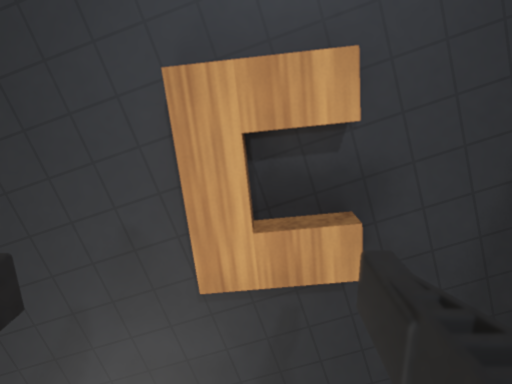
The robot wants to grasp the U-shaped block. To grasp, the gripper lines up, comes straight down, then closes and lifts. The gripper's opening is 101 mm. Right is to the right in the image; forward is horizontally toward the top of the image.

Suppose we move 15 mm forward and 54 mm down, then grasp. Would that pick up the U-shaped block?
Yes.

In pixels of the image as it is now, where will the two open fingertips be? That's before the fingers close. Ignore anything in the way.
(102, 188) and (325, 186)
